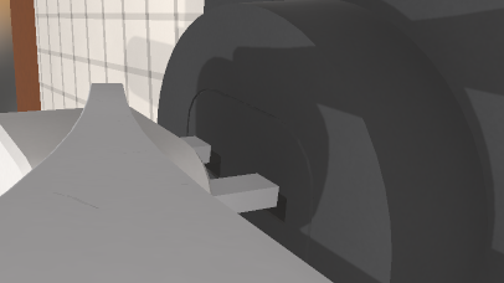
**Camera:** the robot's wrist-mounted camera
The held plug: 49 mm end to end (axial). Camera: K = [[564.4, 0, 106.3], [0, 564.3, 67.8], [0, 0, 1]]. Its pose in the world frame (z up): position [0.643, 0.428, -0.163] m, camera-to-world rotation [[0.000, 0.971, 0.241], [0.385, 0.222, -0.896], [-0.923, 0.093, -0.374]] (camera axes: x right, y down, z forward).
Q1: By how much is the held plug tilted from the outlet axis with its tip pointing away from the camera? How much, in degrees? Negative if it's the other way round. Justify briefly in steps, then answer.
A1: If it were straight, the held plug would be seen about 57° from end-on
It's seen about 54° from end-on
Its rear end leans 57 - 54 = 3° nearer to the camera, so its tip points further from the camera
=> 3

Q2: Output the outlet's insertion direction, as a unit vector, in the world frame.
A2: [0.00, 0.00, -1.00]

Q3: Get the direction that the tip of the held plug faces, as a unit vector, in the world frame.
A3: [0.07, -0.02, -1.00]

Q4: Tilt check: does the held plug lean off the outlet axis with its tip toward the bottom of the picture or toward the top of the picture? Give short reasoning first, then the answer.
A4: Tip at x=233, y=167
10 mm back along its center line: x=192, y=172
If it were straight, that would be at x=191, y=175
The difference has a component of 2.5 px toward the top of the picture
At about 5.11 px/mm, that's 2.5 / 5.11 = 0.5 mm
Its rear end leans asin(0.5 / 10) = 3° that way, so its tip points toward the bottom of the picture
=> down

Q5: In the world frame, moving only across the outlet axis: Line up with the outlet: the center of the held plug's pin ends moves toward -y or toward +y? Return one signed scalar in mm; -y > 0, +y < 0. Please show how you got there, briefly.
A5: Move toward the bottom of the picture ≈ 2.8 mm, along [0.88, 0.48, 0.00]
Move further from the camera ≈ 4.1 mm, along [0.48, -0.88, 0.00]
y: 2.8 × 0.48 + 4.1 × -0.88 = -2.3 mm
=> 2.3

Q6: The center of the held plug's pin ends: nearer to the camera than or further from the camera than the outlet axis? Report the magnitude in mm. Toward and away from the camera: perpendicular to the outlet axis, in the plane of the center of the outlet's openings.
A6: 4.1 mm nearer

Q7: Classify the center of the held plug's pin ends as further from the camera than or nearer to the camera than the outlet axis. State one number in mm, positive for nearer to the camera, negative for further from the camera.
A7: 4.1

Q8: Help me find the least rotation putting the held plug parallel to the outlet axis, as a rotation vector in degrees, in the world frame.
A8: [1, 4, 0]

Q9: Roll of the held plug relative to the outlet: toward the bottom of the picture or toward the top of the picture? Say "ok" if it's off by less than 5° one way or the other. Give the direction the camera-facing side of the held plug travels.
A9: ok

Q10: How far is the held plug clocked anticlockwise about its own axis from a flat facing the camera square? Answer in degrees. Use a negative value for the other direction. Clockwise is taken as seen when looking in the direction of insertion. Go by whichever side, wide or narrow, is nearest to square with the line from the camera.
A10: -26

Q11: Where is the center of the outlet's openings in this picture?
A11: x=238, y=180

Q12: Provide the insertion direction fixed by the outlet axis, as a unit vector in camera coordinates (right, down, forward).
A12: [0.92, -0.09, 0.37]

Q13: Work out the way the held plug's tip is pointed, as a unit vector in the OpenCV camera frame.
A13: [0.91, -0.03, 0.41]

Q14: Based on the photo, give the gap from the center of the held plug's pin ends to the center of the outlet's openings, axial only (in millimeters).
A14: 3.1

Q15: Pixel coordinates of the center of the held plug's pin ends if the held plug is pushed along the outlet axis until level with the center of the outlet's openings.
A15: x=246, y=165

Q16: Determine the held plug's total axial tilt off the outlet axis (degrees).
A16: 4
